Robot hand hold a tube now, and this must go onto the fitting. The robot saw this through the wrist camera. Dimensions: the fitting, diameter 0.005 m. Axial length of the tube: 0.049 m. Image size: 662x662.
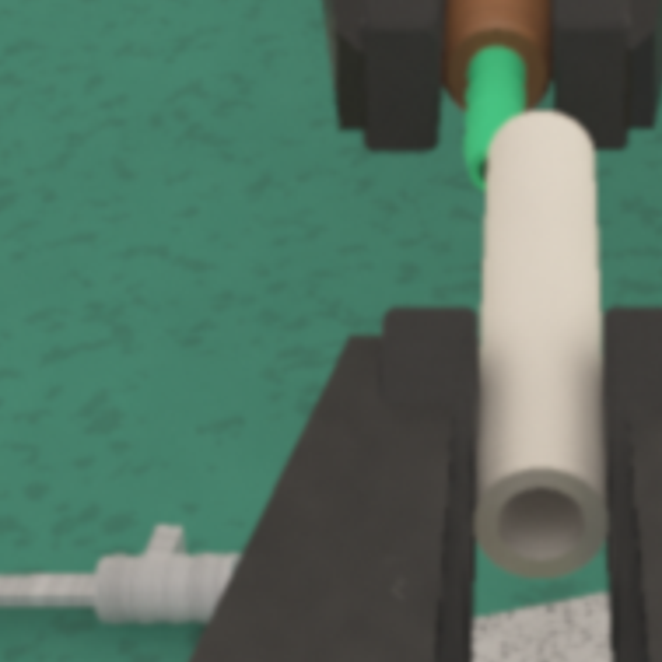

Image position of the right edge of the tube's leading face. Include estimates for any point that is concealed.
(593, 157)
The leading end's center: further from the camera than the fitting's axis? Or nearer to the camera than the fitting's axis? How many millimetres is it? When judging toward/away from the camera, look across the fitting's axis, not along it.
1.4 mm nearer
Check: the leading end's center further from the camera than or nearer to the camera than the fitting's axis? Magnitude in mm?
1.4 mm nearer
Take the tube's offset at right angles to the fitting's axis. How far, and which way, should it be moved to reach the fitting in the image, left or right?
3.7 mm left
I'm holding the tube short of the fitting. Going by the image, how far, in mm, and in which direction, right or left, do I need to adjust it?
3.7 mm, left
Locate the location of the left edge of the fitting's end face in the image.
(469, 170)
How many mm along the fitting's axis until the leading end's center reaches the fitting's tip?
0.2 mm
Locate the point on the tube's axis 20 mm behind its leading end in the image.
(540, 286)
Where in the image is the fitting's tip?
(493, 170)
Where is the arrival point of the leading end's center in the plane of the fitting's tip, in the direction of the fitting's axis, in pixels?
(540, 155)
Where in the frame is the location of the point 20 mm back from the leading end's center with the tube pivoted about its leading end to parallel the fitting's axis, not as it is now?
(541, 282)
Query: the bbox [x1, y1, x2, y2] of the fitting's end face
[469, 148, 518, 192]
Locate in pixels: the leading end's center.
(540, 156)
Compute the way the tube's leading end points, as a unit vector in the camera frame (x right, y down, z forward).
[0.00, -0.42, 0.91]
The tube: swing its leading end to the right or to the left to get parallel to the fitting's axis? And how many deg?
0.1 degrees left
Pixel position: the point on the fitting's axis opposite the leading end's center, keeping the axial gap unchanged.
(493, 171)
